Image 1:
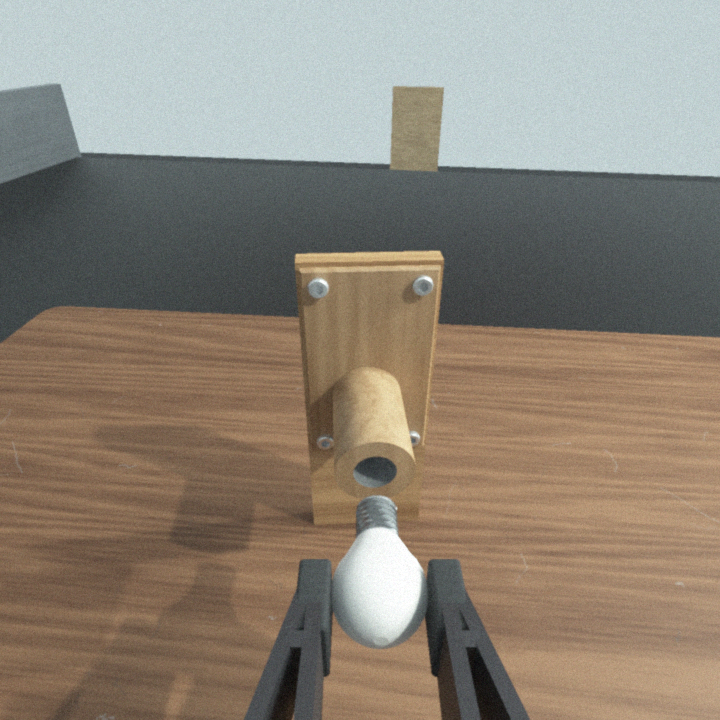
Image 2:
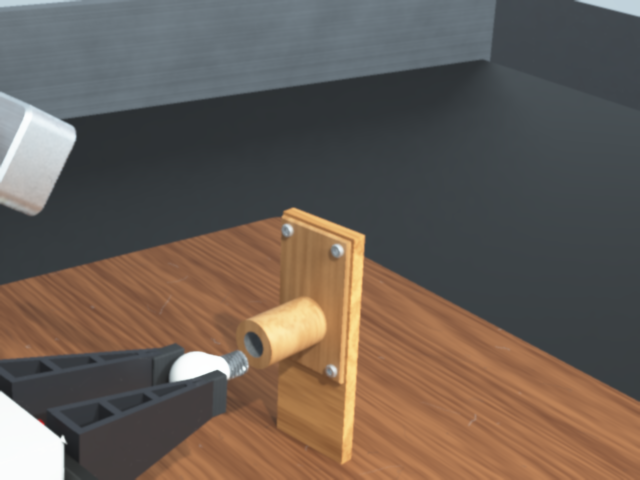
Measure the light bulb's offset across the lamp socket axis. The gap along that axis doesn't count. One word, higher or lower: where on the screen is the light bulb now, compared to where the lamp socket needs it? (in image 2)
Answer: lower

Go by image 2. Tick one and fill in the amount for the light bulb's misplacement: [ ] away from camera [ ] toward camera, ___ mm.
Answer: Away from camera, 4.2 mm

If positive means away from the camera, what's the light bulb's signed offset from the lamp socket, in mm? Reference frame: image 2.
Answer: +4.2 mm

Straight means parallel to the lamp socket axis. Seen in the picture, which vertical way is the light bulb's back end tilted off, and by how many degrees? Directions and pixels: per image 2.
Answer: Up, 4°
